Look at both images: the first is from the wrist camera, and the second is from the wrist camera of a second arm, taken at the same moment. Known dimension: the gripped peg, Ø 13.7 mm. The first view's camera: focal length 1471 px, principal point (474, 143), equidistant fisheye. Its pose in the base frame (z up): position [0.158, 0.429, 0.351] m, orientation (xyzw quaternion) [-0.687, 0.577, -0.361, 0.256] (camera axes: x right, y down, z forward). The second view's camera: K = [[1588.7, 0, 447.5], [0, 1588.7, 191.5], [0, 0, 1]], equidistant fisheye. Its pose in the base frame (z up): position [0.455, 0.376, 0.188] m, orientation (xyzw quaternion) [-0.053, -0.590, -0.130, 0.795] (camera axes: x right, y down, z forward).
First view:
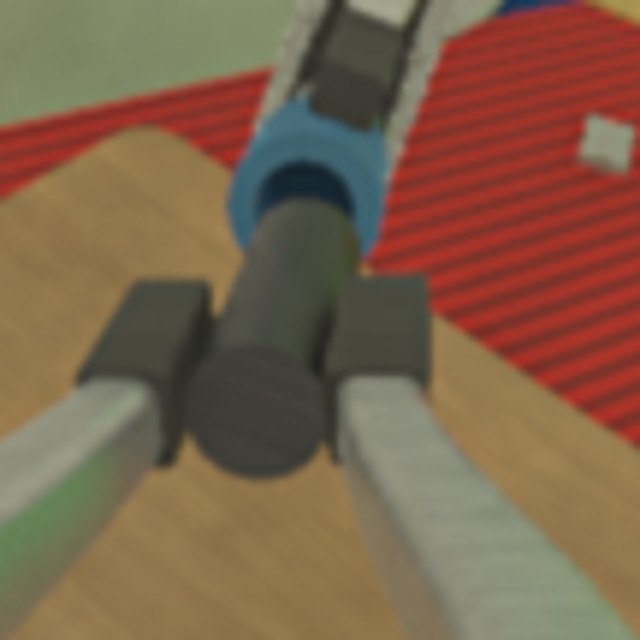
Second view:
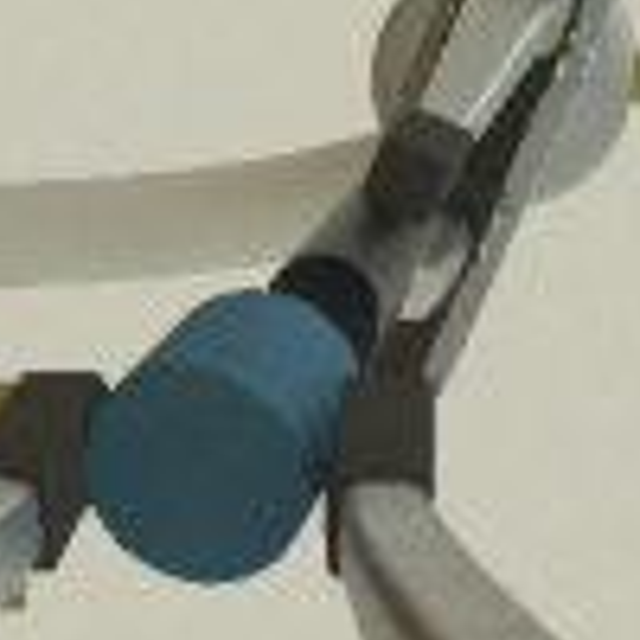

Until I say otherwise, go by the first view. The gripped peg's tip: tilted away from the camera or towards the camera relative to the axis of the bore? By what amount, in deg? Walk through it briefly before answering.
If it were straight, the gripped peg would be seen about 19° from end-on
It's seen about 20° from end-on
Its tail end leans 20 - 19 = 1° away from the camera, so its tip points towards the camera
So: towards, 1°

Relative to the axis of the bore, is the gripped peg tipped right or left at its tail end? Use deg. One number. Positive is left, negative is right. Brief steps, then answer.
Tip at (306, 254)
30 mm back along its center line: (276, 348)
If it were straight, that would be at (278, 347)
The difference has a component of 1.8 px left
At about 9.84 px/mm, that's 1.8 / 9.84 = 0.2 mm
Its tail end leans asin(0.2 / 30) = 0° that way
So: 0

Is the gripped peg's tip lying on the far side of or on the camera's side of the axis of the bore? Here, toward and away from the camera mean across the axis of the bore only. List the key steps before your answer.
The first view: tip at (306, 254), bore at (304, 210)
The second view: tip at (321, 311), bore at (260, 388)
Let g be the gap along the axis, d the offset away from the first view's camera, and s the offset to the right in the first view
s ≈ 2.0 mm
In the first view it looks 4.9 mm out along the axis: 0.3 g + 0.95 d - 0.02 s = 4.9
In the second view it looks 11.3 mm out along the axis: 0.42 g - 0.52 d + 0.75 s = 11.3
Solving: g = 21.4 mm, d = -1.6 mm
So: camera's side

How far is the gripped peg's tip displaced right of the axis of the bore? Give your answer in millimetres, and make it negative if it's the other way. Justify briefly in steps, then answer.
Tip at (306, 254), bore at (304, 210)
Gap along the axis ≈ 21.5 mm
Pushed straight in, it lands at (321, 203)
Its miss has a component of 14.7 px right
Scale that way ≈ 7.4 px/mm
Offset = 14.7 / 7.4 = 2.0 mm
So: 2.0
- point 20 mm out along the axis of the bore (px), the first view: (288, 257)
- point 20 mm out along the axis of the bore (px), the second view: (304, 330)
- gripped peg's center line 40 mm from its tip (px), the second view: (382, 229)
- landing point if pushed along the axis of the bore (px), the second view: (276, 371)

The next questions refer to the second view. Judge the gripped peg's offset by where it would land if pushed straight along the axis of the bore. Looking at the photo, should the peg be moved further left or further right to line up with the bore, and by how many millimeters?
Further left, 1.7 mm
